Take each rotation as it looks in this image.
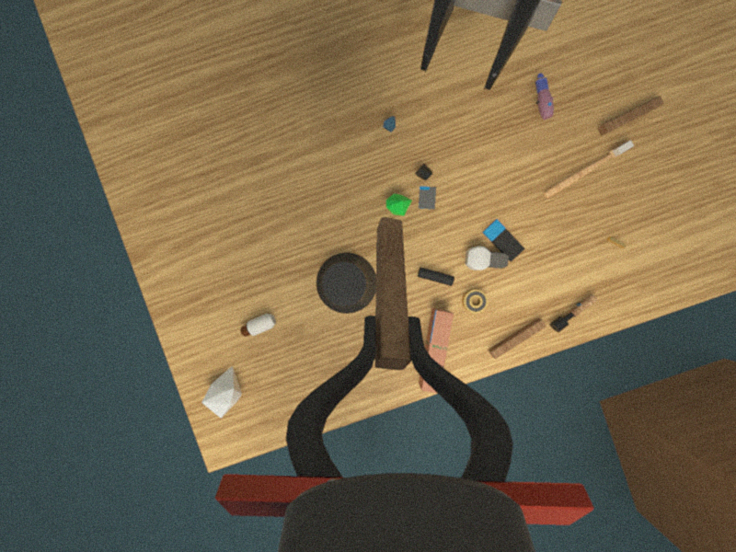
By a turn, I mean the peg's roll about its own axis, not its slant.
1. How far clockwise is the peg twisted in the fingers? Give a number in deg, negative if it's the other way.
13.2
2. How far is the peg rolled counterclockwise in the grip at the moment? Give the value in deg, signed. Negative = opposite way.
-13.2
